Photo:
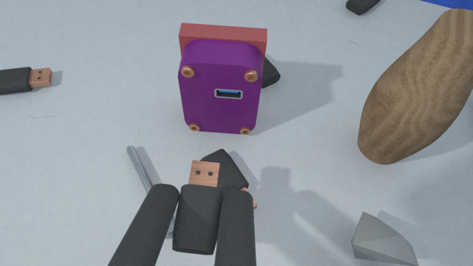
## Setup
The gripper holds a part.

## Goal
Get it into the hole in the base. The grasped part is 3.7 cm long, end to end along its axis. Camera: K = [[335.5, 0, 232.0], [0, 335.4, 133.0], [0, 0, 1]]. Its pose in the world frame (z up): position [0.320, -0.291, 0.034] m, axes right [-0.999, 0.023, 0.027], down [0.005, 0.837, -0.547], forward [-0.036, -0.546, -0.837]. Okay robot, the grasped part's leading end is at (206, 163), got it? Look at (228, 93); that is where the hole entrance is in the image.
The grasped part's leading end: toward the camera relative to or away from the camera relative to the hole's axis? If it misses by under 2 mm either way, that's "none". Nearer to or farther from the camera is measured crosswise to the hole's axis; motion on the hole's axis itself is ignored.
none

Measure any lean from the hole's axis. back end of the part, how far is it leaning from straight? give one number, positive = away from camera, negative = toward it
+2°

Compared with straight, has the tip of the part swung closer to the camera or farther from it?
closer

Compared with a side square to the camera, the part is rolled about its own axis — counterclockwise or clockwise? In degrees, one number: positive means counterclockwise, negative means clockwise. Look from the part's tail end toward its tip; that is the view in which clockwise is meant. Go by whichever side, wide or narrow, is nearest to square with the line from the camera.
6

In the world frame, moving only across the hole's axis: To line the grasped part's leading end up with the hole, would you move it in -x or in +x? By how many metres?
0.0066 m -x

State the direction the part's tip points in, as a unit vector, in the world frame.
[-0.12, -0.99, 0.04]

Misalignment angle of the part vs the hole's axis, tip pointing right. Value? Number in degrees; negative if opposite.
1

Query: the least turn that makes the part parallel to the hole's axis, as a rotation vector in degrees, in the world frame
[2, 0, 1]

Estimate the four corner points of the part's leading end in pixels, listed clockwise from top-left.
(192, 159), (219, 162), (219, 167), (193, 164)

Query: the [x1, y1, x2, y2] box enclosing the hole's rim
[216, 89, 240, 97]

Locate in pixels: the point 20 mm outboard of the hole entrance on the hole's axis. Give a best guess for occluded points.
(225, 126)

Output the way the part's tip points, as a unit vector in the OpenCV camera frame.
[0.10, -0.85, 0.51]

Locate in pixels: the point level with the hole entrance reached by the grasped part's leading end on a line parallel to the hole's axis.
(215, 91)

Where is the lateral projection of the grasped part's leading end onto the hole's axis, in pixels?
(221, 165)
